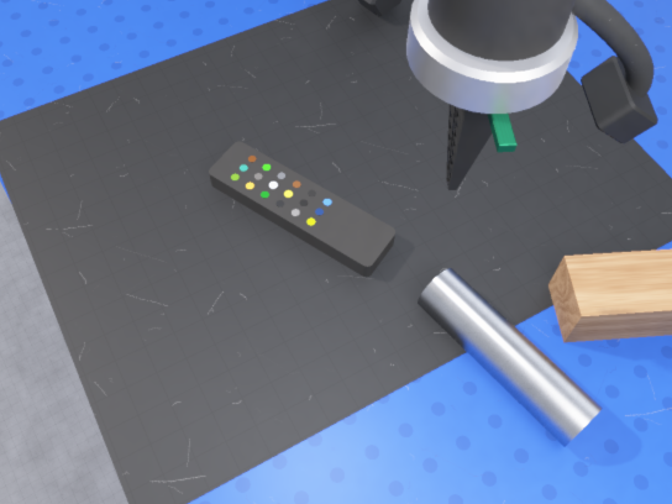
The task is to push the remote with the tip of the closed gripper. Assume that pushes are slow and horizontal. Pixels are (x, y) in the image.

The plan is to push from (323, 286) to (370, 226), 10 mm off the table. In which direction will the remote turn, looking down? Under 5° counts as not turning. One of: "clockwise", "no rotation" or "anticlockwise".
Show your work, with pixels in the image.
In the image, it goes mostly up.
The center of mass is at (300, 206).
The push's line passes right of the center of mass.
Pushing up, right of the center of mass, turns it counterclockwise.
Answer: anticlockwise
